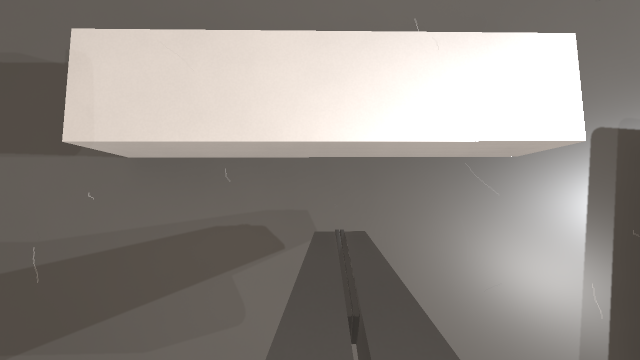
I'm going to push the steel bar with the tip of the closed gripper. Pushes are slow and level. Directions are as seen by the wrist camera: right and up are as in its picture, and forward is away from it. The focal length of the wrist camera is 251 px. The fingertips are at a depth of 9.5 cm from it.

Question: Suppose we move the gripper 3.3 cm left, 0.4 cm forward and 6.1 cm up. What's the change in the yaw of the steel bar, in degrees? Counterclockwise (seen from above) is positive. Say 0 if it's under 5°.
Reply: -18
